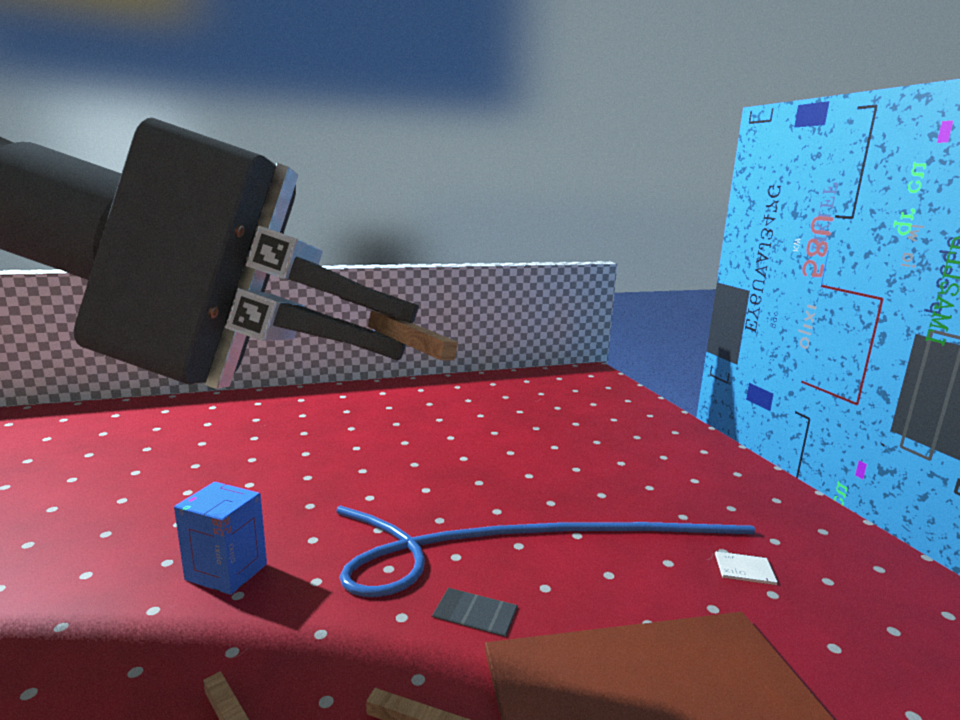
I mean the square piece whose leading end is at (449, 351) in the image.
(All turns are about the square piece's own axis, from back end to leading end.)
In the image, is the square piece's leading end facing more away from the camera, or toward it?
Toward
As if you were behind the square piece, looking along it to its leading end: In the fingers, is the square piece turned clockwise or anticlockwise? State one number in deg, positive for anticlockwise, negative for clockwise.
-10
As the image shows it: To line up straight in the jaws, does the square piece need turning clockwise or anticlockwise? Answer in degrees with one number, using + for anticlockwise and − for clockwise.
-10
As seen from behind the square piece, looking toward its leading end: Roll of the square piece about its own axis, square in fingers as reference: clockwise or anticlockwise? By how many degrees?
Clockwise, 10°
